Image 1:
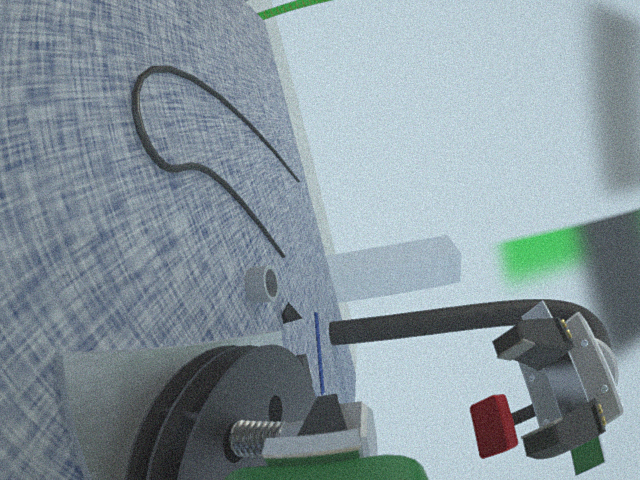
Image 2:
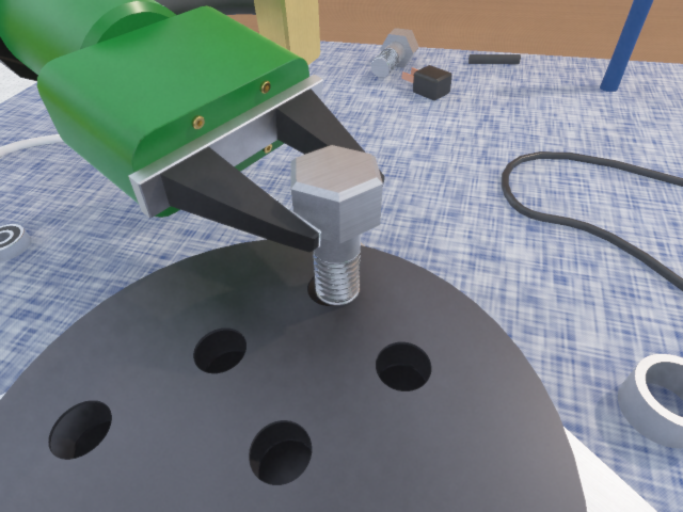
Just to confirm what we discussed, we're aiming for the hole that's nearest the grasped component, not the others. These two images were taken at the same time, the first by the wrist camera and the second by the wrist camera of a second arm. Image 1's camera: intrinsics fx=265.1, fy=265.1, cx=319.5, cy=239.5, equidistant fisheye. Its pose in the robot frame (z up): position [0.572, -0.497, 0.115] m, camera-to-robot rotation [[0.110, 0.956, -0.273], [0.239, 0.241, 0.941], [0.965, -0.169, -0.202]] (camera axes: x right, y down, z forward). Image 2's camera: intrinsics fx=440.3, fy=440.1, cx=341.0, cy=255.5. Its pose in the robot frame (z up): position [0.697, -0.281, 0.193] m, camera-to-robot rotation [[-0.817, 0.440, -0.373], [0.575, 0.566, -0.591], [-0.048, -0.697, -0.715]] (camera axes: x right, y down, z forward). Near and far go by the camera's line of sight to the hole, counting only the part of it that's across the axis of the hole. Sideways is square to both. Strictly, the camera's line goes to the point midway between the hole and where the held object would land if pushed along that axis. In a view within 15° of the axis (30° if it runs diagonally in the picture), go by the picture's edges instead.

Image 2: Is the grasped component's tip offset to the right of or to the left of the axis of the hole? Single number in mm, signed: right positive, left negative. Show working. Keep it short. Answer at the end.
Leading end at (337, 289), hole at (331, 287)
Gap along the axis ≈ 0.7 mm
Pushed straight in, it lands at (337, 290)
Its miss has a component of 6.1 px right
Scale that way ≈ 2.22 px/mm
Offset = 6.1 / 2.22 = 2.7 mm
So: 2.7
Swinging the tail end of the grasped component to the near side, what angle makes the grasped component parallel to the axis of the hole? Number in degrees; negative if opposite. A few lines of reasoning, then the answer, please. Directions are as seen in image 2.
Leading end at (337, 289)
50 mm back along its center line: (335, 197)
If it were straight, that would be at (329, 202)
The difference has a component of 3.9 px to the far side
At about 1.7 px/mm, that's 3.9 / 1.7 = 2.3 mm
Its tail end leans asin(2.3 / 50) = 3° that way, so its leading end points to the near side
So: 3
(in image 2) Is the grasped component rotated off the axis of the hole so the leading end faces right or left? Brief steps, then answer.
Leading end at (337, 289)
50 mm back along its center line: (335, 197)
If it were straight, that would be at (329, 202)
The difference has a component of 6.3 px right
At about 2.72 px/mm, that's 6.3 / 2.72 = 2.3 mm
Its tail end leans asin(2.3 / 50) = 3° that way, so its leading end points left
So: Left
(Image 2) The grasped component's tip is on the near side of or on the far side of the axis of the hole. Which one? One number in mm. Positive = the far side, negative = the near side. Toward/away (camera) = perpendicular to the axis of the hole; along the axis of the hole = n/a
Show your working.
Image 2: leading end at (337, 289), hole at (331, 287)
Image 1: leading end at (240, 438), hole at (235, 442)
Let g be the gap along the axis, d the offset away from image 2's camera, and s the offset to the right in image 2
s ≈ 2.7 mm
In image 2 it looks -1.4 mm out along the axis: 0.65 g + 0.76 d - 0.01 s = -1.4
In image 1 it looks 1.9 mm out along the axis: 0.85 g - 0.52 d = 1.9
Solving: g = 0.7 mm, d = -2.4 mm
So: -2.4
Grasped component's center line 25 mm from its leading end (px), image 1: (287, 441)
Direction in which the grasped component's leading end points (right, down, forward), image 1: [-0.95, 0.23, 0.20]
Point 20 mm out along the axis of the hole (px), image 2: (327, 256)
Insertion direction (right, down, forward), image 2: [0.05, 0.70, 0.72]
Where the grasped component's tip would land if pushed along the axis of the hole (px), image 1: (239, 438)
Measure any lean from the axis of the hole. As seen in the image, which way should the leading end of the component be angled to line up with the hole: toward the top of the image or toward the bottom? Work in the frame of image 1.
top
